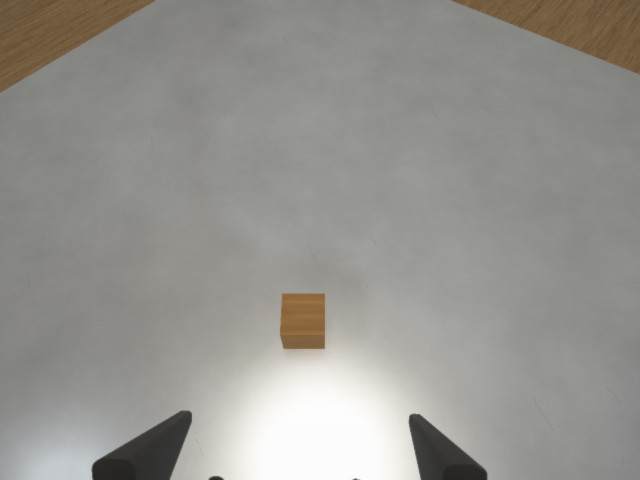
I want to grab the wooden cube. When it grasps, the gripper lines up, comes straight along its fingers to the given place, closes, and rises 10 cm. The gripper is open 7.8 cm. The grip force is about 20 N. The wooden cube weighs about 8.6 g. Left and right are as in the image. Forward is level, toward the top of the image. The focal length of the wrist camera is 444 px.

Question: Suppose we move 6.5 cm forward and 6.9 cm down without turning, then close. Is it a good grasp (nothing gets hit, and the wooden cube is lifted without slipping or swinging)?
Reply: Yes

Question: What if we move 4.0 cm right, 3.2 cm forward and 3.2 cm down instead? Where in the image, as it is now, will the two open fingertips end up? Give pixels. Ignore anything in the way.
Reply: [308, 354] and [479, 356]

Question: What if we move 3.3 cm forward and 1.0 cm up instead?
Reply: [197, 320] and [404, 322]

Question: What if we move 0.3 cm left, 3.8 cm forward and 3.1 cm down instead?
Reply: [215, 341] and [383, 343]
